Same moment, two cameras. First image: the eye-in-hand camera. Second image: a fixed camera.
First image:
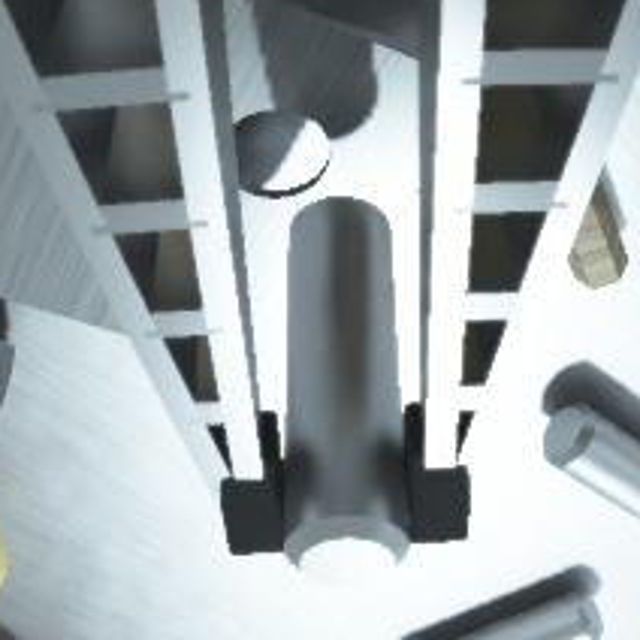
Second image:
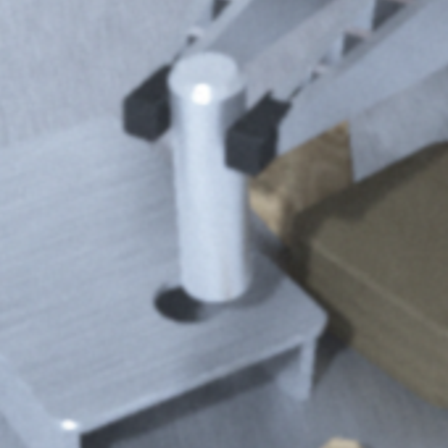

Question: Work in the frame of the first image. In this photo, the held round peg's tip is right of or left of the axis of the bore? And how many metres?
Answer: right, 0.0081 m
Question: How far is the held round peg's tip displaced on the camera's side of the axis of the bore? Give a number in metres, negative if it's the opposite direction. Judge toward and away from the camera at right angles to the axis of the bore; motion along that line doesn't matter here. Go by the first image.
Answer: -0.0036
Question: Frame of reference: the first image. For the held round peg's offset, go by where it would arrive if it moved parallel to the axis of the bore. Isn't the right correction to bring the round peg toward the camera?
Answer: Yes
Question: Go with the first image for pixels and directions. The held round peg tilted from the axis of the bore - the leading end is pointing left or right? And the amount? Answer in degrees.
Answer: right, 1°
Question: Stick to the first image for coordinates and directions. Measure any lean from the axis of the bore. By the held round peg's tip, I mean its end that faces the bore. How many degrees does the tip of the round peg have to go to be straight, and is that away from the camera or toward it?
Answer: 5°, away from the camera
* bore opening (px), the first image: (275, 155)
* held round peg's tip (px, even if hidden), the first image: (339, 224)
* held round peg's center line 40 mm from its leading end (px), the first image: (345, 492)
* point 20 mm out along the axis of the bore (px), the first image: (273, 255)
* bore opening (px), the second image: (189, 300)
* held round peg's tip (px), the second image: (217, 284)
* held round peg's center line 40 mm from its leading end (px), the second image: (209, 111)
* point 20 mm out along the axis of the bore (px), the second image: (191, 218)
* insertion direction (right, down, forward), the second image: [0.02, 0.74, 0.68]
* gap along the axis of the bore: 0.0101 m
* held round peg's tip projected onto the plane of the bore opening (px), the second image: (215, 324)
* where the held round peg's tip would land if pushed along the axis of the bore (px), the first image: (337, 175)
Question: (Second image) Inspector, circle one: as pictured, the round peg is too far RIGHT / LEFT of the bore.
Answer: Right
